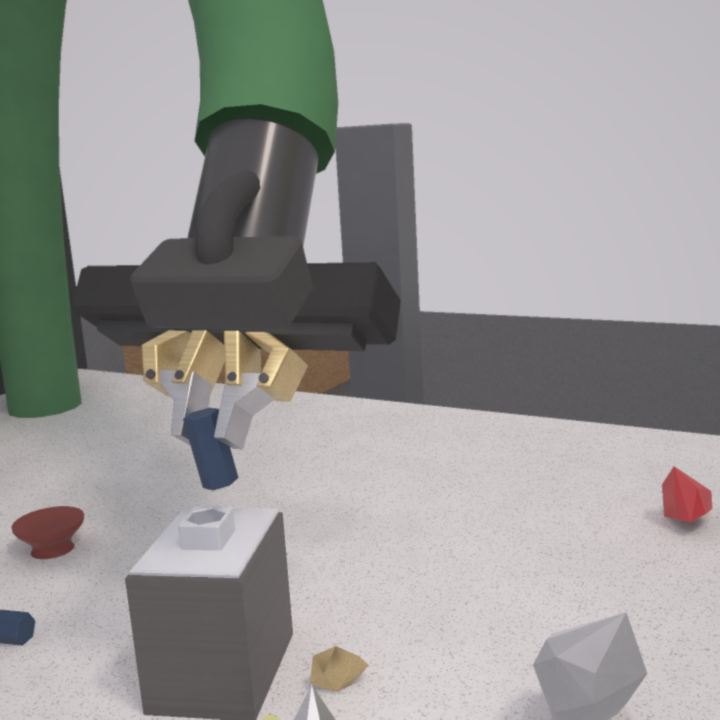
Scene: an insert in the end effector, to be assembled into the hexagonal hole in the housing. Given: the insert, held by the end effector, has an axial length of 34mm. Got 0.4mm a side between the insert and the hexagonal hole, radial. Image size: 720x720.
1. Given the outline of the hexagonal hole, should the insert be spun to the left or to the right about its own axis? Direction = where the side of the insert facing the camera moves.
Right
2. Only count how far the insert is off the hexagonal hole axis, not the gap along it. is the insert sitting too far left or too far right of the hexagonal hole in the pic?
too far right
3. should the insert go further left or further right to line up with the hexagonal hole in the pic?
further left
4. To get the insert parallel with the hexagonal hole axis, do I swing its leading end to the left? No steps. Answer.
Yes
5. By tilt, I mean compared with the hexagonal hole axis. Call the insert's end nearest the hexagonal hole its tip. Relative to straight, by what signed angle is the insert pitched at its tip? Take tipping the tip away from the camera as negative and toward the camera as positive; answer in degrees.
+4°
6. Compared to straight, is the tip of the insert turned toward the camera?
Yes
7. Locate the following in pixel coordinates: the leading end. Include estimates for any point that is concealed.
[221, 483]
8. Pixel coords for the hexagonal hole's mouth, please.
[206, 515]
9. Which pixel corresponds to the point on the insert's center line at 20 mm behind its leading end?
[209, 442]
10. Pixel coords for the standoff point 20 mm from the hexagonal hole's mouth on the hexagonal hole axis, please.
[201, 473]
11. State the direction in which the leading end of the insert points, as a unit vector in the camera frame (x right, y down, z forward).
[0.23, 0.95, 0.20]
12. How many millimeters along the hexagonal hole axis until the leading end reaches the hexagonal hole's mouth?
13.0 mm
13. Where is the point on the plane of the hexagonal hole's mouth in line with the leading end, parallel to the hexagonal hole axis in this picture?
[223, 510]
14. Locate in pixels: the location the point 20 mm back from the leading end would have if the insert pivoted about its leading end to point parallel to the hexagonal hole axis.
[216, 441]
